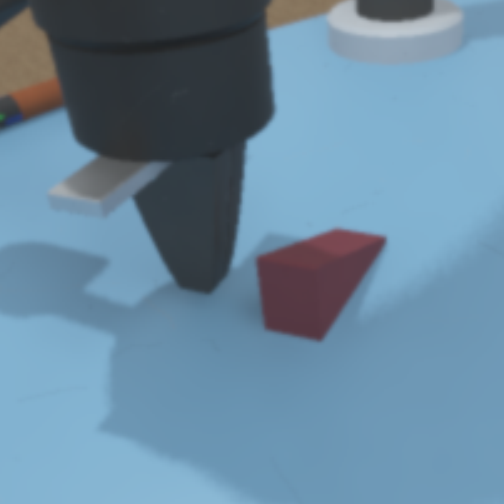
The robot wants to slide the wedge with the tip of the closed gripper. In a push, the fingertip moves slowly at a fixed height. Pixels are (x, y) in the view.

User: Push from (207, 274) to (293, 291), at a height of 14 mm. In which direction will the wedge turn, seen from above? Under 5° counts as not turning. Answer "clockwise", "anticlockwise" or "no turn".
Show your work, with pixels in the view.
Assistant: In the view, it goes mostly right.
The center of mass is at (318, 273). Projected to the push's height, it's at (318, 266).
The push's line passes below the center of mass.
Pushing right, below the center of mass, turns it counterclockwise.
Answer: anticlockwise
